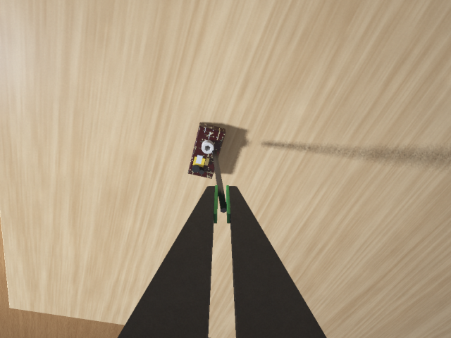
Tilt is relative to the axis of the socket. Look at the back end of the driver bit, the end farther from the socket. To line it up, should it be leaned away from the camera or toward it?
Toward it
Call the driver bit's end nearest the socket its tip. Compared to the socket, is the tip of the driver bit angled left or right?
Left.
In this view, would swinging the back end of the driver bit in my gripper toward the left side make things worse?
No
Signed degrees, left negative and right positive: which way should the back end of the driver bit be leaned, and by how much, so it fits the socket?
-4°
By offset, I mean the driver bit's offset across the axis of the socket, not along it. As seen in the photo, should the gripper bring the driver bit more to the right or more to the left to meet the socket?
It should bring it more to the left.
